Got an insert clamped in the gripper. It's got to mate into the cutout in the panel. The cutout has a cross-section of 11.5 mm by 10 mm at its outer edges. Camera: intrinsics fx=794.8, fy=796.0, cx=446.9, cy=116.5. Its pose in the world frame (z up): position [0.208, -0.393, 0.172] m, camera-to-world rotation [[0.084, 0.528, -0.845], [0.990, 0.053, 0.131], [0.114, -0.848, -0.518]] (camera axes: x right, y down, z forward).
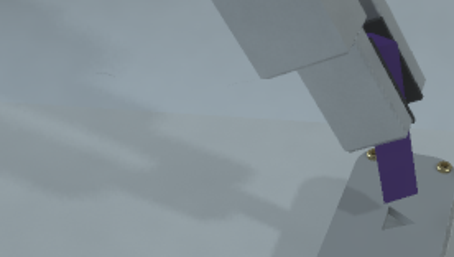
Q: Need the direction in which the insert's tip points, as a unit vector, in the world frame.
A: [-0.04, 0.20, -0.98]

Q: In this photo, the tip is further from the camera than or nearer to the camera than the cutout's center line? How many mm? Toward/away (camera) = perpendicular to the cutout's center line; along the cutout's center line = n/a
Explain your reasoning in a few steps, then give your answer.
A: Tip at (398, 192), cutout at (395, 219)
Gap along the axis ≈ 11.4 mm
Pushed straight in, it lands at (395, 219)
Its miss has a component of 0.1 px nearer to the camera
Scale that way ≈ 2.19 px/mm
Offset = 0.1 / 2.19 = 0.0 mm
Answer: 0.0 mm

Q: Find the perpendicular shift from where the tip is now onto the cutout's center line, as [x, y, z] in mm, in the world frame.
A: [0.0, -0.1, 0.0]

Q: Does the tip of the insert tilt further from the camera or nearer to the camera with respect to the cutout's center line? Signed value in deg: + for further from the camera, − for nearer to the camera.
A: -2
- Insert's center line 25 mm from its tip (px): (387, 127)
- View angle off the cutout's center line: 46°
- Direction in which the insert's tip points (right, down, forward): [0.08, 0.82, 0.56]
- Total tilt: 11°
